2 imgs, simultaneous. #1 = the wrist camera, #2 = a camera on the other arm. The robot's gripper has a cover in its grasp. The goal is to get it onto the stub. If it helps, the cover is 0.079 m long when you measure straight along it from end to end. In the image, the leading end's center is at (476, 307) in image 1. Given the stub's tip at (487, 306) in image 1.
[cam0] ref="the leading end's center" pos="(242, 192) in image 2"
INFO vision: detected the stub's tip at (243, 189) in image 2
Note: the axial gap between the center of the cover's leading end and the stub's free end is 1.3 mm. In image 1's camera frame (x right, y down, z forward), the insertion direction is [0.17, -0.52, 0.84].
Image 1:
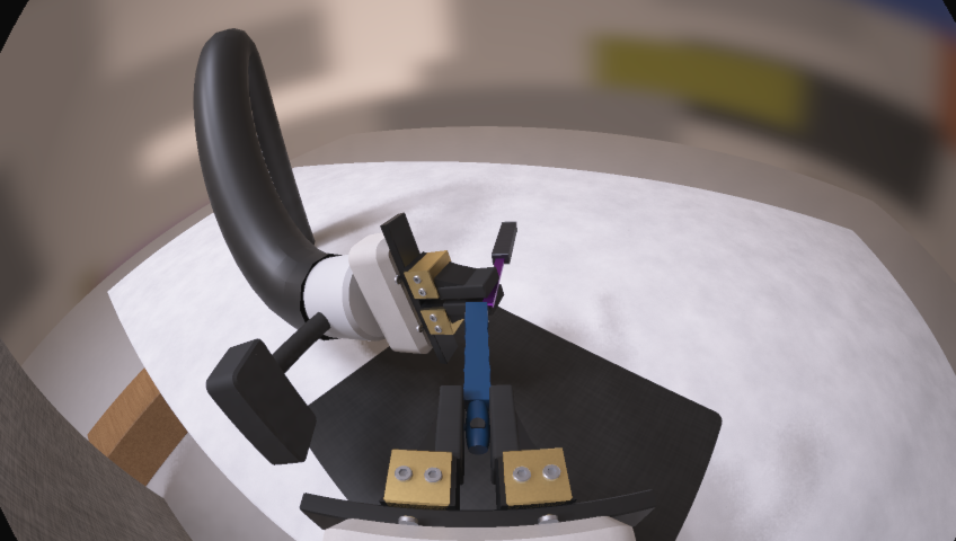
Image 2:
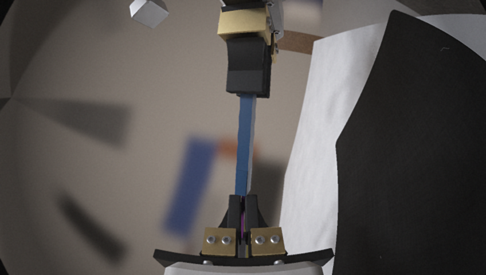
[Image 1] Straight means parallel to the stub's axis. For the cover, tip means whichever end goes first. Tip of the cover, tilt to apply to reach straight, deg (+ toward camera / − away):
4°
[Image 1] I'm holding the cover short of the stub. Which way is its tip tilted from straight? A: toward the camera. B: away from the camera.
B
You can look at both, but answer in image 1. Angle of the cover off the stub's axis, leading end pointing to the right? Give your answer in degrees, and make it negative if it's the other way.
-10
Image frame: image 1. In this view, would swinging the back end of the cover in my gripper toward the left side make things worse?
No
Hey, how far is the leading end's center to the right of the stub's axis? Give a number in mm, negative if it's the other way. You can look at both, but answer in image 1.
-5.0
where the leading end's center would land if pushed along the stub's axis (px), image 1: (477, 306)
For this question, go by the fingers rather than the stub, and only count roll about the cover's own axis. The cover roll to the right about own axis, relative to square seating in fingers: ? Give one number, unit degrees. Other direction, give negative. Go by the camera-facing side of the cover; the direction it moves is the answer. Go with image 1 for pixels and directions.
0
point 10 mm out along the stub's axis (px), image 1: (484, 318)
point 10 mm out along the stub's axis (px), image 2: (244, 176)
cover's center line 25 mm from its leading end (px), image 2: (245, 153)
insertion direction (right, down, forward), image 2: [-0.04, 0.94, 0.34]
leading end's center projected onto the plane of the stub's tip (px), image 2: (242, 193)
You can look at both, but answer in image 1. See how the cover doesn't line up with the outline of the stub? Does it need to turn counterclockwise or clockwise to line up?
counterclockwise
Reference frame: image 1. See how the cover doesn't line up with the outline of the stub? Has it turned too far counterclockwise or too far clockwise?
clockwise
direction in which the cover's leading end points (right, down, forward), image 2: [-0.06, 0.99, 0.15]
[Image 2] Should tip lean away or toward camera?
away
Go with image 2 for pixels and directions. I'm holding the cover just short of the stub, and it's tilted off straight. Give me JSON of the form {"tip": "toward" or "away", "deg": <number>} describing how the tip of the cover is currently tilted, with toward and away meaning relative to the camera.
{"tip": "toward", "deg": 11}
